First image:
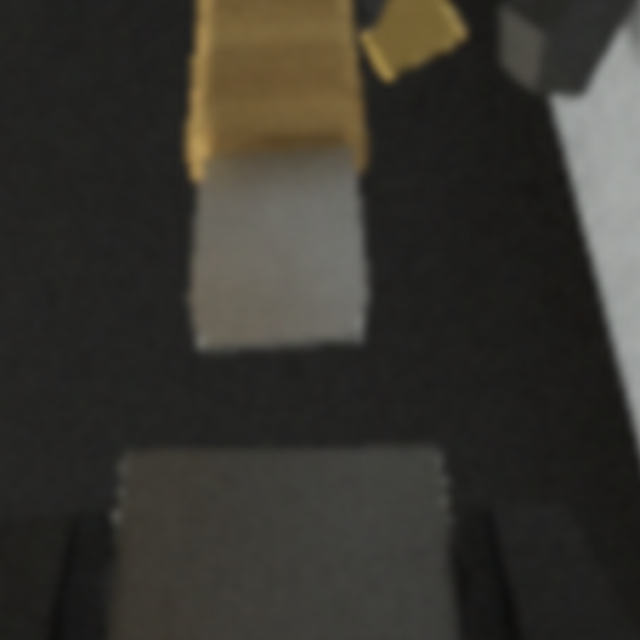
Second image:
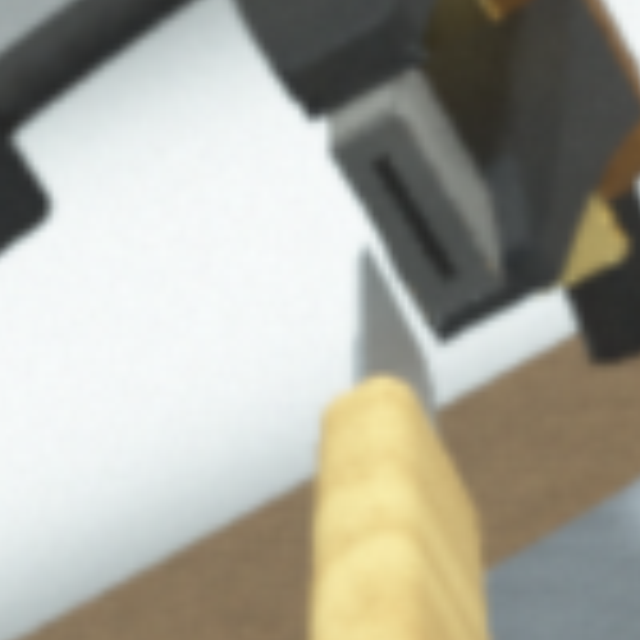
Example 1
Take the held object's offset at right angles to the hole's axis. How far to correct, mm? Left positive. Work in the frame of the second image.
-2.6 mm

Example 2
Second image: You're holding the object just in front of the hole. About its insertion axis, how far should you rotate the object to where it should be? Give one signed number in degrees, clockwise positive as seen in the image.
-4°

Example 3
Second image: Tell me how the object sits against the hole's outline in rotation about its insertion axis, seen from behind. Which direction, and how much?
Clockwise, 4 degrees

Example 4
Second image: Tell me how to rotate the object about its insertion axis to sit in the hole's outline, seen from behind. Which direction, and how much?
Counterclockwise, 4 degrees

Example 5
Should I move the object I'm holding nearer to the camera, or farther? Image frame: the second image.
I should move it nearer.

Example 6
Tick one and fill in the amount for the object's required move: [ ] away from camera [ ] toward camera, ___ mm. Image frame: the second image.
Toward camera, 1.2 mm
